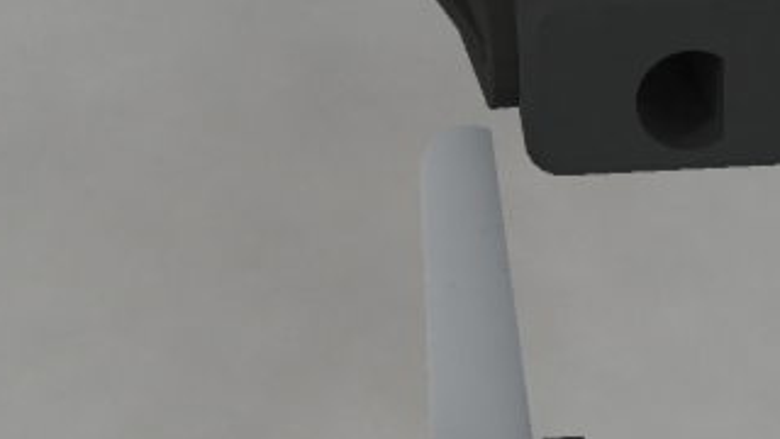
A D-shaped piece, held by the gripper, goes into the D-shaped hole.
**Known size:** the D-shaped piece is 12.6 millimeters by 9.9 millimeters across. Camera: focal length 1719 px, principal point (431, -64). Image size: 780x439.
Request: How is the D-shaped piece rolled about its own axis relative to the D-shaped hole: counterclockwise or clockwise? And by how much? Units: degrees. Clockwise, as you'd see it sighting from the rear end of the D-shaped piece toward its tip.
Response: 5° counterclockwise
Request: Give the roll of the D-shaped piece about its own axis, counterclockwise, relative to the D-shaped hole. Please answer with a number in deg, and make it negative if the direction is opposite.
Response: 5
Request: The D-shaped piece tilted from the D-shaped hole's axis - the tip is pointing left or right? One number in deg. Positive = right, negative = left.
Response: 0
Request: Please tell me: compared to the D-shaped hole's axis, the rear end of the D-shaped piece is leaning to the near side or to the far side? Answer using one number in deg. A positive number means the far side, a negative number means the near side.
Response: 0
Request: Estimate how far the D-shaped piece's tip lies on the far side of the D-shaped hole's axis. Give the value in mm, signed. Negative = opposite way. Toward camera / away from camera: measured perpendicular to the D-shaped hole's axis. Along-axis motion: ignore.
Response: 2.2
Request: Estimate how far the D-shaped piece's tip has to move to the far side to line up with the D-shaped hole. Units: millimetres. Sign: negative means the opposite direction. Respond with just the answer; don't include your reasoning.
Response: -2.2
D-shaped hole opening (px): (690, 100)
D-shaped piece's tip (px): (468, 169)
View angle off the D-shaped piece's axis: 27°
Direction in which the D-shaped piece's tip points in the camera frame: [-0.03, -0.32, 0.95]
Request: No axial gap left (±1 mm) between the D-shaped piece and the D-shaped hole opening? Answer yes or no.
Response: Yes
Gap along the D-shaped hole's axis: 0.1 mm
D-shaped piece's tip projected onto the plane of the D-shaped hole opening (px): (468, 169)
